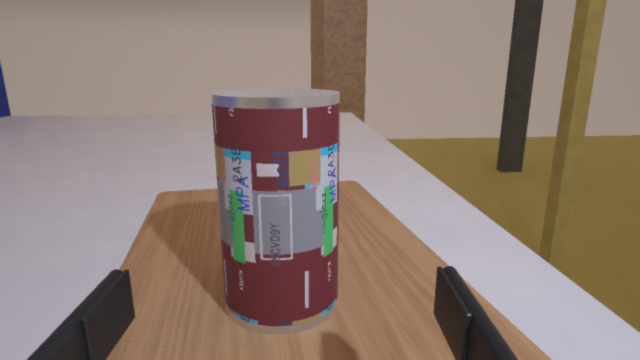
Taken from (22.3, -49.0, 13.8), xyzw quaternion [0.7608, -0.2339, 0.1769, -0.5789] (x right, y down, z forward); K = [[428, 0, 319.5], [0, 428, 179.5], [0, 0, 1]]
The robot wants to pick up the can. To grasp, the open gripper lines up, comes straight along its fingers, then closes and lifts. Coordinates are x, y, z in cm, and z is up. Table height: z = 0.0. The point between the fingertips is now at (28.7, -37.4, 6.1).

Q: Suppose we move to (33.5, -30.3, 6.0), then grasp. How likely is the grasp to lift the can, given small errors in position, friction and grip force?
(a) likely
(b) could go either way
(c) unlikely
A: b
